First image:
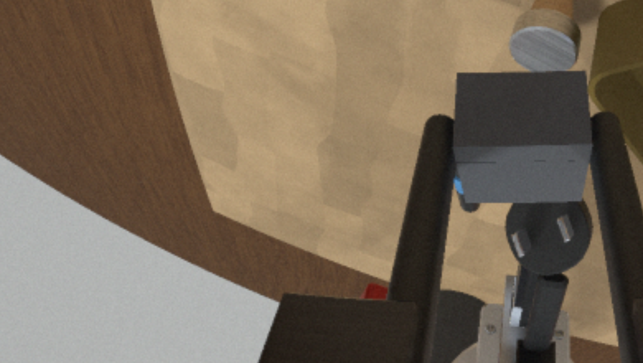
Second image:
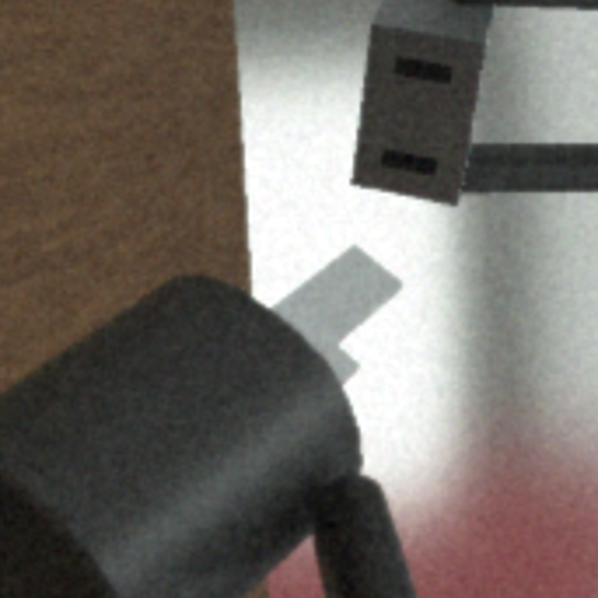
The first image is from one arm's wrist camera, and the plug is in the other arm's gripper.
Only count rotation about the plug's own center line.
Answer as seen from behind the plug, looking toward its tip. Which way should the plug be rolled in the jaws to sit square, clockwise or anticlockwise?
anticlockwise

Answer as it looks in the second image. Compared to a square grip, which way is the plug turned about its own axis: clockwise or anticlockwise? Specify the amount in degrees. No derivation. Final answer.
15° clockwise
